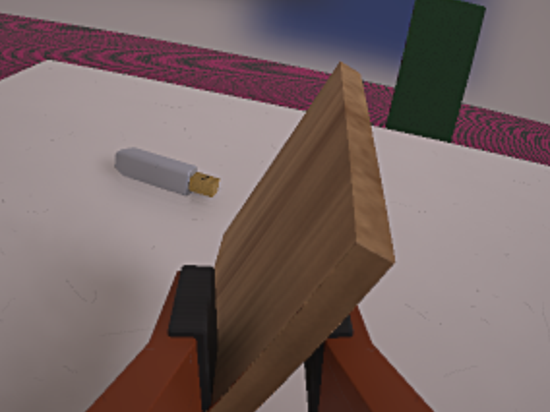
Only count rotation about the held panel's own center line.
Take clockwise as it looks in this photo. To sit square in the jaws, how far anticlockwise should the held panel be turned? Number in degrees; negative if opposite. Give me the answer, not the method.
30

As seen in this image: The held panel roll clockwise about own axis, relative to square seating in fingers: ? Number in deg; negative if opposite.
30

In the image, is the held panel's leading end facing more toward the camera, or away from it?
Away
